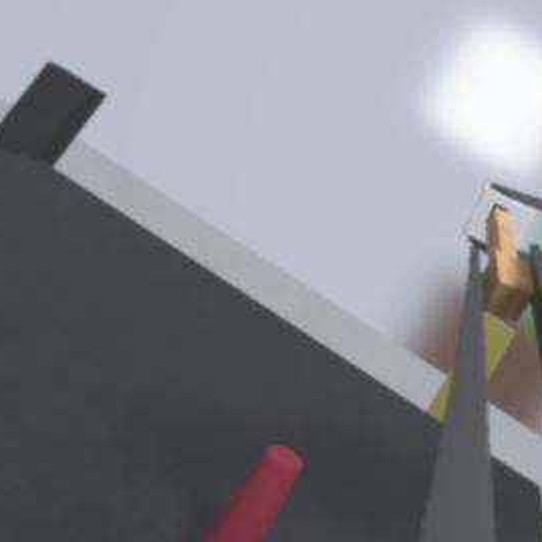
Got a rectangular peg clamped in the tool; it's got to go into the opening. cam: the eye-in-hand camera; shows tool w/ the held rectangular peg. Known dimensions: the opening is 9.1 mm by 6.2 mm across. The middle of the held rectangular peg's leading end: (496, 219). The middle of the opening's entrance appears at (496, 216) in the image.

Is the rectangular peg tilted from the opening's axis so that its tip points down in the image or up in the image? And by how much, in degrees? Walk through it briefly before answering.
Tip at (496, 219)
50 mm back along its center line: (506, 292)
If it were straight, that would be at (498, 231)
The difference has a component of 62.7 px down in the image
At about 3.6 px/mm, that's 62.7 / 3.6 = 17.4 mm
Its tail end leans asin(17.4 / 50) = 20° that way, so its tip points up in the image
Final answer: 20° up

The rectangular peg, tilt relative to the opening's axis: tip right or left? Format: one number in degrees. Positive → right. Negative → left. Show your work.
Tip at (496, 219)
50 mm back along its center line: (506, 292)
If it were straight, that would be at (498, 231)
The difference has a component of 8.9 px right
At about 3.6 px/mm, that's 8.9 / 3.6 = 2.5 mm
Its tail end leans asin(2.5 / 50) = 3° that way, so its tip points left
Final answer: -3

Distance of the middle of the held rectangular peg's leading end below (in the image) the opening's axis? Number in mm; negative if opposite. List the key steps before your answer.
Tip at (496, 219), opening at (496, 216)
Gap along the axis ≈ 19.2 mm
Pushed straight in, it lands at (496, 216)
Its miss has a component of 0.0 px down in the image
Scale that way ≈ 2.5 px/mm
Offset = 0.0 / 2.5 = 0.0 mm
Final answer: 0.0

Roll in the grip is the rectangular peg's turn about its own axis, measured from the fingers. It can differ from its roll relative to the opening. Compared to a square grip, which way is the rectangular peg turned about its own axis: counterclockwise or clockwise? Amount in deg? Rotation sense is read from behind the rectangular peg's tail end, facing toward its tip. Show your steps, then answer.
Across its tip, its midline runs from (490, 216) to (503, 222)
Square in the fingers, that would run from (489, 220) to (504, 219)
So it's rolled about 29° clockwise
Final answer: 29° clockwise
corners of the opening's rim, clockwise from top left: (494, 203), (508, 210), (497, 230), (484, 223)
